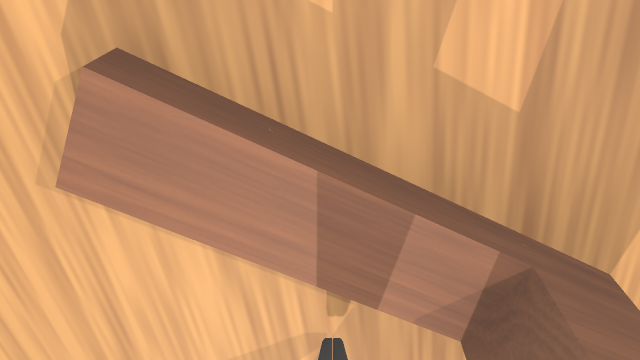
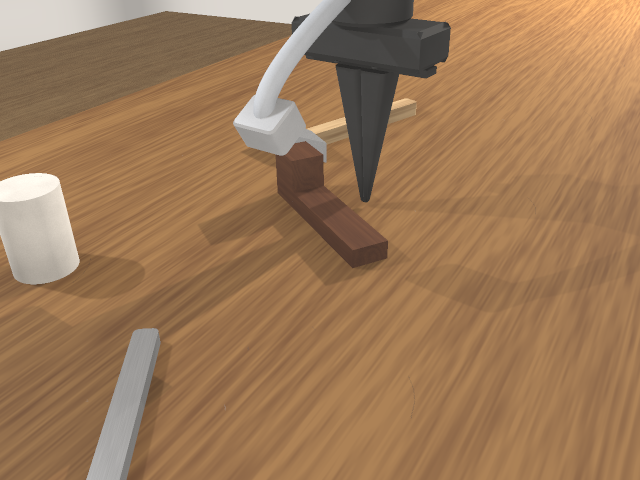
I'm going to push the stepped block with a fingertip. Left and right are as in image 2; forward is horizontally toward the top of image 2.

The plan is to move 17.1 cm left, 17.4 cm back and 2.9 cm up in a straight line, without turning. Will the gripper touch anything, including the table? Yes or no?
Yes
